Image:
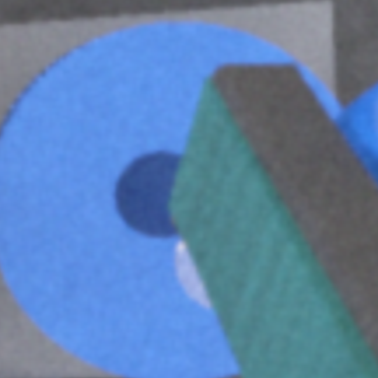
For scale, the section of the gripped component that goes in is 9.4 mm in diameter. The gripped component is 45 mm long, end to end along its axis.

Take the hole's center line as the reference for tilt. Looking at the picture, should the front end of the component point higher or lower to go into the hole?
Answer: higher
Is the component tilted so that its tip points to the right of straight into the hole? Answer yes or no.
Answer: no
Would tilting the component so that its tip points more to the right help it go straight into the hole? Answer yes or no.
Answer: yes
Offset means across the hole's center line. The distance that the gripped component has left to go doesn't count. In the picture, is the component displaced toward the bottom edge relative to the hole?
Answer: Yes
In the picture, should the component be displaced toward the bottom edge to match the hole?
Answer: No
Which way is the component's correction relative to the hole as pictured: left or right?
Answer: Left
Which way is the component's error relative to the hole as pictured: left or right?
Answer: Right
